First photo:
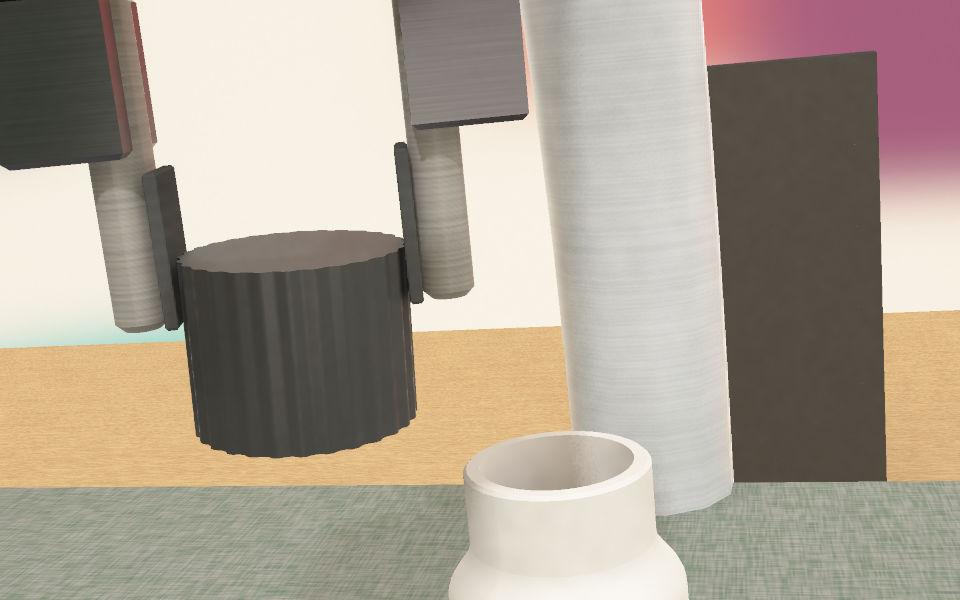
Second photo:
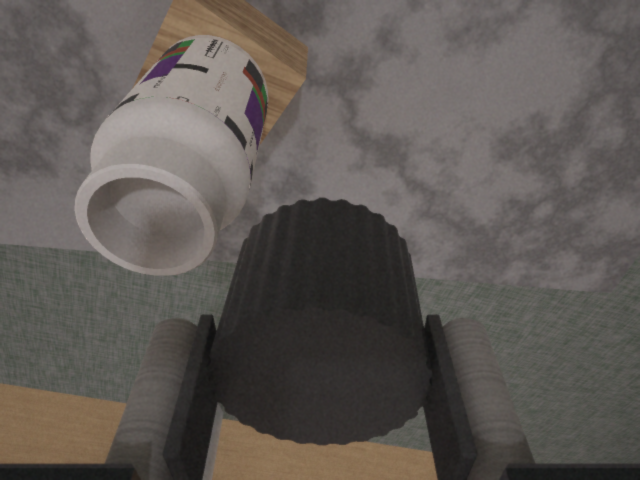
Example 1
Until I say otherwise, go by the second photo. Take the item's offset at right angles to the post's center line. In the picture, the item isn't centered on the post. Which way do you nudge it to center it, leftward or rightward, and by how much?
Leftward, 43.0 mm
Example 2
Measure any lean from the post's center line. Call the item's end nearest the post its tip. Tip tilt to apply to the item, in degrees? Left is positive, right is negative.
+2.9°
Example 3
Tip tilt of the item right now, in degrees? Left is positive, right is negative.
-2.9°
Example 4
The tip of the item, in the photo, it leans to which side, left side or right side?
right
